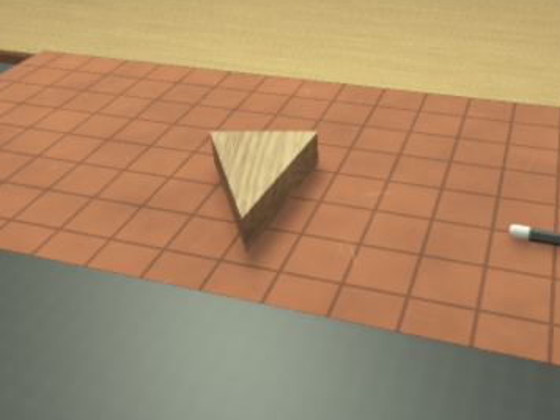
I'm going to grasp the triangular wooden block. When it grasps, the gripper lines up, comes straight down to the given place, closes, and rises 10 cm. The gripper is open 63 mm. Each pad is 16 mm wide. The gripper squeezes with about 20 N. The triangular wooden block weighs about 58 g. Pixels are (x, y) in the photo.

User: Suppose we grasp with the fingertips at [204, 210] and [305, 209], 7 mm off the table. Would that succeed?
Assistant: Yes.
